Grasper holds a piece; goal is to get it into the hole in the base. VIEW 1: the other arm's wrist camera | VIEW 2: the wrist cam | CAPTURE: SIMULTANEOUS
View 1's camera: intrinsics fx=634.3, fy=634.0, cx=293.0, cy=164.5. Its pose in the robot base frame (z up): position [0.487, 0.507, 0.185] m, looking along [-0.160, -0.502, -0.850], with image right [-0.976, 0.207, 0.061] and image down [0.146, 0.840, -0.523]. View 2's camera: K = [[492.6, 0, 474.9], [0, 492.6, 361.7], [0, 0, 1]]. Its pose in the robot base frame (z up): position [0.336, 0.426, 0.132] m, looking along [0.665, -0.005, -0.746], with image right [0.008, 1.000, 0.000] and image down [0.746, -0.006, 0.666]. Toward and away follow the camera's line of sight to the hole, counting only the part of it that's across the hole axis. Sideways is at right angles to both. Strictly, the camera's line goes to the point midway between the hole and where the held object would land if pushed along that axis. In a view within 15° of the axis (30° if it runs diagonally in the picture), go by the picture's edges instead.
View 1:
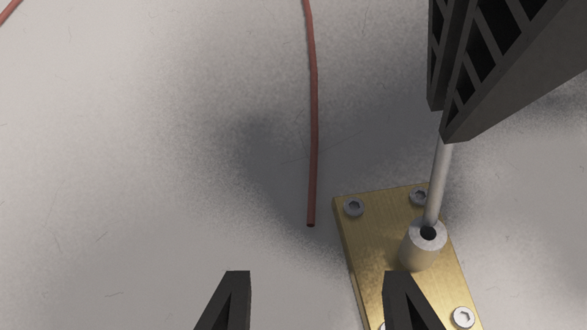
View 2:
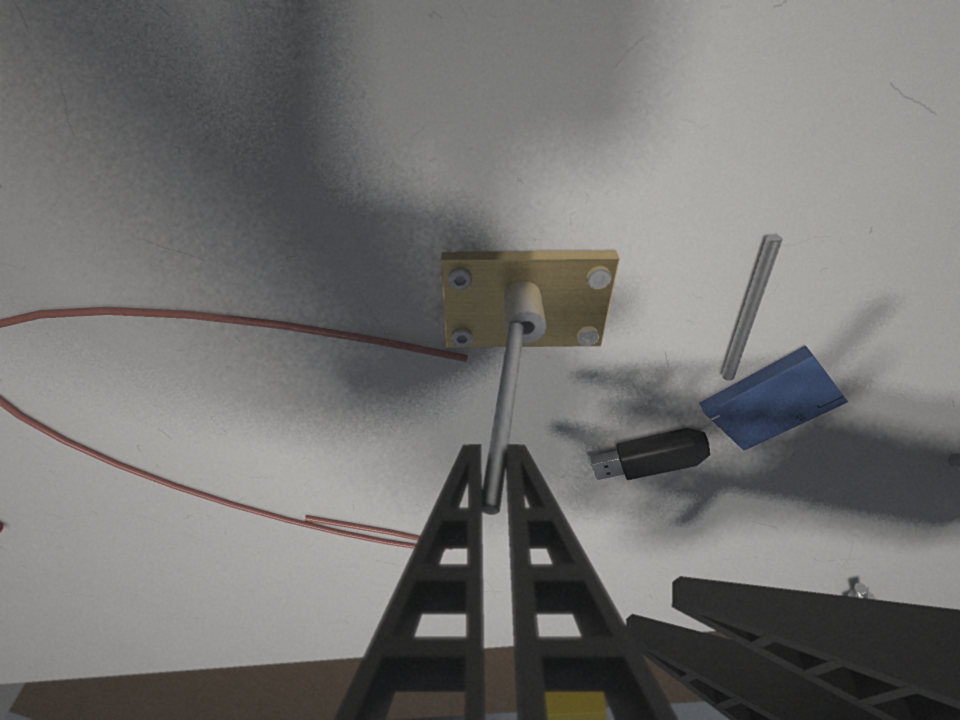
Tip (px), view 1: (429, 221)
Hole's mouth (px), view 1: (428, 232)
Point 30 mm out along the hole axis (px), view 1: (457, 180)
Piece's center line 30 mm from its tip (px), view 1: (443, 153)
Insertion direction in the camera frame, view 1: [-0.06, 0.52, 0.85]
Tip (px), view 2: (516, 327)
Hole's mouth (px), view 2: (526, 327)
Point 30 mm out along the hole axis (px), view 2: (535, 404)
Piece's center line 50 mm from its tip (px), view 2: (493, 485)
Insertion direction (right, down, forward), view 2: [0.00, -0.67, 0.75]
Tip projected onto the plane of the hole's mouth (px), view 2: (516, 324)
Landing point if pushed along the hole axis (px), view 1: (428, 223)

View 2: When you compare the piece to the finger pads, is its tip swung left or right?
Right

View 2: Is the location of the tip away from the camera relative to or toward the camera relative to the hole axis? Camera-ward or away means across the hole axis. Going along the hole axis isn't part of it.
Toward

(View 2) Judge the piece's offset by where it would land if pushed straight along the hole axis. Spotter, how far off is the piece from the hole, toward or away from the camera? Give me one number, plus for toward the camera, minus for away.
+1.4 mm

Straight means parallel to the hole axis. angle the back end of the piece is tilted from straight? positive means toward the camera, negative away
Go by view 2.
-3°

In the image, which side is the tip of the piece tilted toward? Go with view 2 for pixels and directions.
Right

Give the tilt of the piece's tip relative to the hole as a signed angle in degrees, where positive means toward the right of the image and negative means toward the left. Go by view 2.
+9°

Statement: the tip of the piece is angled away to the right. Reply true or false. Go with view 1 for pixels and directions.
true
